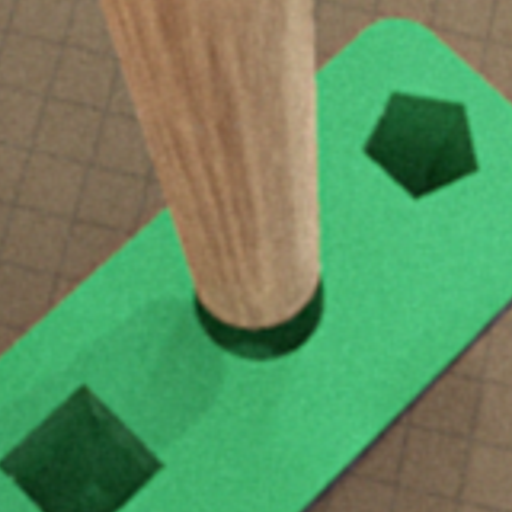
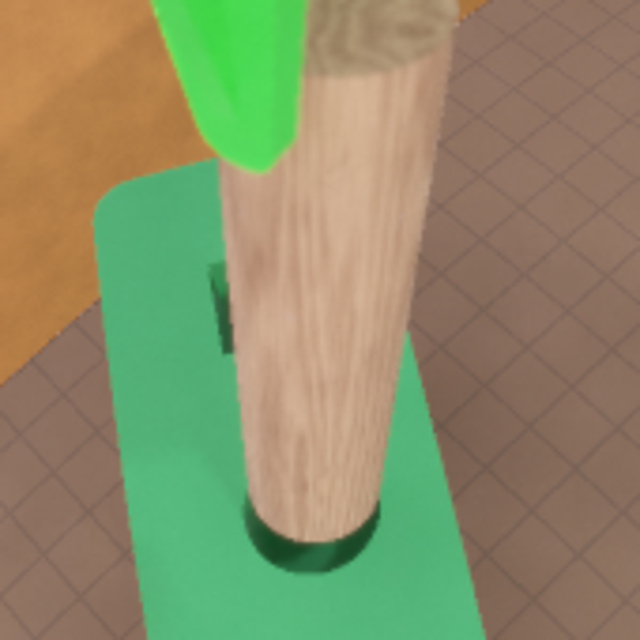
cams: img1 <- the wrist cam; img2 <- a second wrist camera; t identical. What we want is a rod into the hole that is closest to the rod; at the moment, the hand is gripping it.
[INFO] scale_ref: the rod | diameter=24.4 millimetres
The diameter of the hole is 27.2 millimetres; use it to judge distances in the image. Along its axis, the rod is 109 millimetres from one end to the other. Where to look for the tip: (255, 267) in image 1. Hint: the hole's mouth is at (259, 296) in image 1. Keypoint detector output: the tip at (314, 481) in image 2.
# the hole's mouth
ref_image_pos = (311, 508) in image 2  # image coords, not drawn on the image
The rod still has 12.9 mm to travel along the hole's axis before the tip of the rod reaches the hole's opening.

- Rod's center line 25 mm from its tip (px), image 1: (244, 207)
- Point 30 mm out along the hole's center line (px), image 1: (273, 240)
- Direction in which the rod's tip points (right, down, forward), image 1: [0.10, 0.27, 0.96]
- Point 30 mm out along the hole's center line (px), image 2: (289, 451)
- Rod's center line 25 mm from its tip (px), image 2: (316, 414)
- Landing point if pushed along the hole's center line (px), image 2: (322, 504)
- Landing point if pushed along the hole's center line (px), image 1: (250, 290)
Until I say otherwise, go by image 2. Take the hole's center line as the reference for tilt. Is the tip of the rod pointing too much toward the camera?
Yes
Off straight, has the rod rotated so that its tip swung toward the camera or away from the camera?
Toward the camera
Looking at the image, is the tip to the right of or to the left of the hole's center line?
Right
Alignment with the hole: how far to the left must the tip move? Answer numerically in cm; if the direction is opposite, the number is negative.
0.2
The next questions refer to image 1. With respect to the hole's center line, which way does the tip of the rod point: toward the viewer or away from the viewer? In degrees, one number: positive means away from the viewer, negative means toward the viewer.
-1
